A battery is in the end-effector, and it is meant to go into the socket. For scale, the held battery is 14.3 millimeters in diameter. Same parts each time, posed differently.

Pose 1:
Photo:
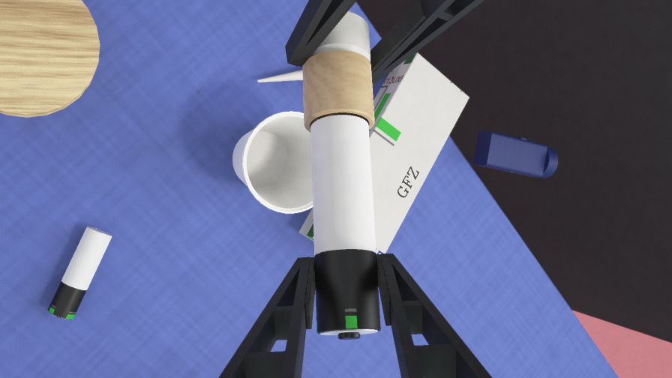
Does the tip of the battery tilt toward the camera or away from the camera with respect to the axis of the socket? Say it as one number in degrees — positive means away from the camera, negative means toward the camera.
0
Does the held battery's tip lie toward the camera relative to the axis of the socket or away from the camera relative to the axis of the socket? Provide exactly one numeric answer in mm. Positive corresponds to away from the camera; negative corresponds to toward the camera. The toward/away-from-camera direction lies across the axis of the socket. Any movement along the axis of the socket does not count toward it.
0.0

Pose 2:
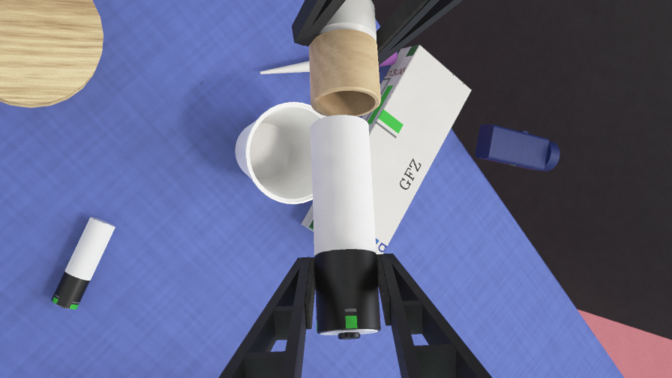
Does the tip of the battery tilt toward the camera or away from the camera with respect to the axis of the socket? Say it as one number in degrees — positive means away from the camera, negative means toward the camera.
0
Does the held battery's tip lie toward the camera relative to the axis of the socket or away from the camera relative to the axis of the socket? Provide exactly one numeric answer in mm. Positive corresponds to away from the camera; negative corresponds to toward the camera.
0.8

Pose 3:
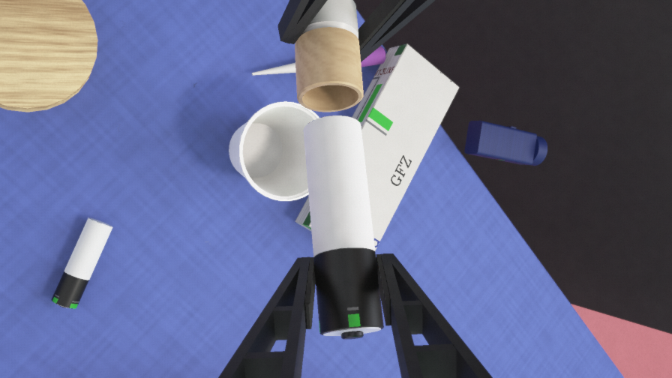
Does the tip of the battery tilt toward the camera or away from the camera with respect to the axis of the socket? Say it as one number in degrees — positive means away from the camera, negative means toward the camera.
1
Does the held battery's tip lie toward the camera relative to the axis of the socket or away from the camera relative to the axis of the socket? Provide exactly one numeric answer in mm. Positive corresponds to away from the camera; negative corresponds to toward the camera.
-5.6
